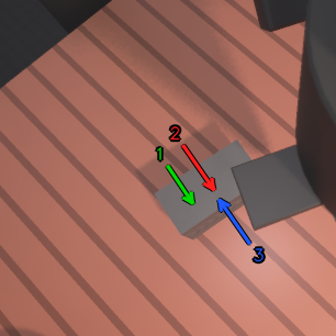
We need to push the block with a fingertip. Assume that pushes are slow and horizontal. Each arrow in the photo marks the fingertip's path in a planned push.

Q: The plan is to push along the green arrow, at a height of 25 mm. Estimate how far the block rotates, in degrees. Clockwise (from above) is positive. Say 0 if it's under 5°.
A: -31
